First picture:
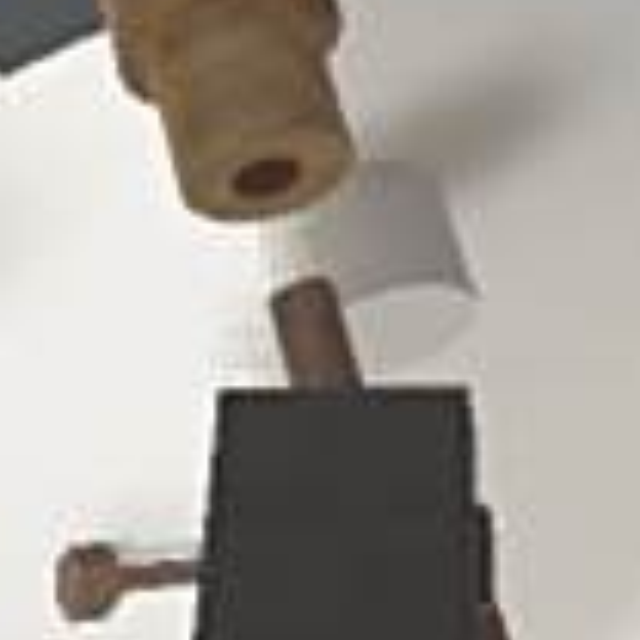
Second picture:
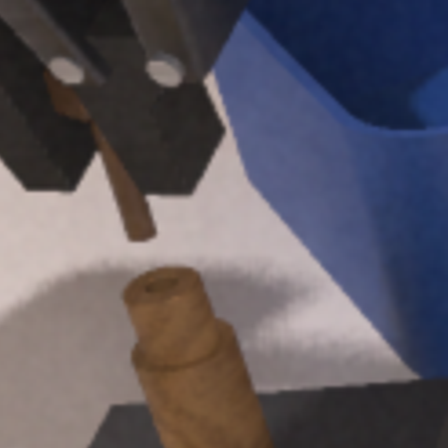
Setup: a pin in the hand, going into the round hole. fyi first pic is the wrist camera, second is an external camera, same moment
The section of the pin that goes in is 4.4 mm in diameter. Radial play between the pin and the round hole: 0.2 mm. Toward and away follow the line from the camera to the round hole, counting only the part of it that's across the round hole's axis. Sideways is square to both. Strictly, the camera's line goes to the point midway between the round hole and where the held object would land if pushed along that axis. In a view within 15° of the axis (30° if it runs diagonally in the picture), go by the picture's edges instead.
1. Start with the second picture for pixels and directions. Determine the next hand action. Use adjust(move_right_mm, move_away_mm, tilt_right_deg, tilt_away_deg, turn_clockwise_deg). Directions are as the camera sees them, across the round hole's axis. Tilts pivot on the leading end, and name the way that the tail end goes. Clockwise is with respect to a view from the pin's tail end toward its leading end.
adjust(0.1, 0.1, -2, 1, 0)
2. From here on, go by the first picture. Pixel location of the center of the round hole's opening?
(269, 178)
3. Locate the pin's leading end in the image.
(300, 294)
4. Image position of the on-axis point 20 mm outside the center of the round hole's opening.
(351, 461)
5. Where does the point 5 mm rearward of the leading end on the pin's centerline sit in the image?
(321, 367)
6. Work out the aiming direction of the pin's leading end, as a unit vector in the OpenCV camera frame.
[-0.28, -0.81, 0.52]
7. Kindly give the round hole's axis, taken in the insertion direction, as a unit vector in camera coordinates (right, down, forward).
[-0.27, -0.79, 0.56]
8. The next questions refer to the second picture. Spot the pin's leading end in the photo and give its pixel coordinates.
(142, 235)
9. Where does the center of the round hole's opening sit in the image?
(160, 284)
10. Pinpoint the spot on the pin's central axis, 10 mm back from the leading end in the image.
(123, 176)
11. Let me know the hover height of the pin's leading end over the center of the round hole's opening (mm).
8.6 mm
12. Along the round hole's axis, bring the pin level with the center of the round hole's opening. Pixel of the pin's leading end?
(160, 284)
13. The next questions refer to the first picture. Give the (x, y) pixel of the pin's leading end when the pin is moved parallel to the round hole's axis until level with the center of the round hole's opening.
(267, 179)
